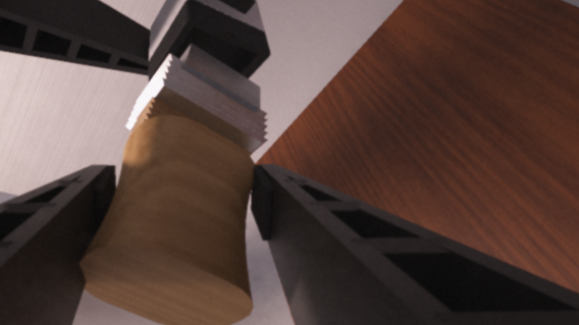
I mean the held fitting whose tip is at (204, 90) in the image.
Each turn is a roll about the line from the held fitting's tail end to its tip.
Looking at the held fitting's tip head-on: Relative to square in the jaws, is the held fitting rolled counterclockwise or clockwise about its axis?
Counterclockwise
